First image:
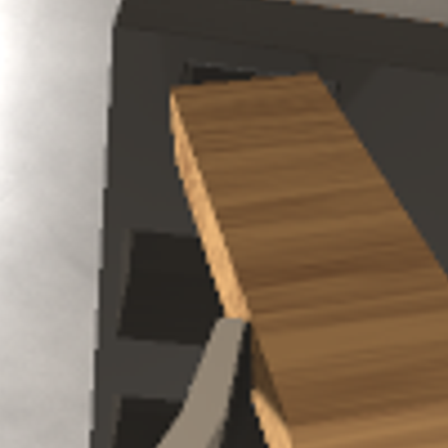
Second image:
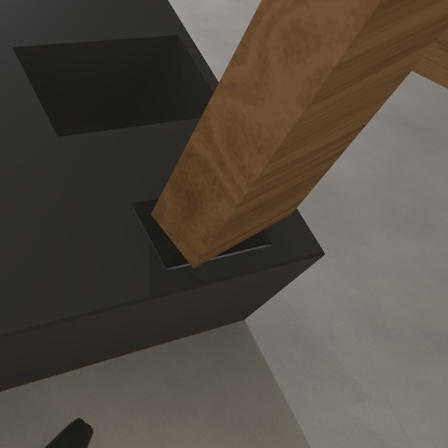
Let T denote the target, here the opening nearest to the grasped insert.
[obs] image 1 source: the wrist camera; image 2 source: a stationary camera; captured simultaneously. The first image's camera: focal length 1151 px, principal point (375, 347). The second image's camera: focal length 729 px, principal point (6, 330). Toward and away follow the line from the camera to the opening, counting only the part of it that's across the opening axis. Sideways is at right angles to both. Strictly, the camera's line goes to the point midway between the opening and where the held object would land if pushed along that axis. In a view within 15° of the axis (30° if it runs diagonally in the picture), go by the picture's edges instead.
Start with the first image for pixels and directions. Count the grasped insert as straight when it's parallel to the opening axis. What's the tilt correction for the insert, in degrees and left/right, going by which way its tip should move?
11° right

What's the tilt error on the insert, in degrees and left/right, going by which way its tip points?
11° left

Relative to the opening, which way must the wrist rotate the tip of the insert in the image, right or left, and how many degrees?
Right, 11 degrees

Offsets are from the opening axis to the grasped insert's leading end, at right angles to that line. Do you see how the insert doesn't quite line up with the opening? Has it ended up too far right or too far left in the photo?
It's ended up too far left.

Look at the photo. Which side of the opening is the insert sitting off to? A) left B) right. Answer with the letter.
A

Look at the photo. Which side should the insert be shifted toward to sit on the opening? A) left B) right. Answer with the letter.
B

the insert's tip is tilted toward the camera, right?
yes

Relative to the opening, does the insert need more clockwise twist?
Yes.

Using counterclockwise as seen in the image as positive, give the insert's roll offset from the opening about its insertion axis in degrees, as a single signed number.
10

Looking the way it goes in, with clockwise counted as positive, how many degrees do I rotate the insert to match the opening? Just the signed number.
+10

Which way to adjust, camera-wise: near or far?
Far.

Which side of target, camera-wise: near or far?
Near.
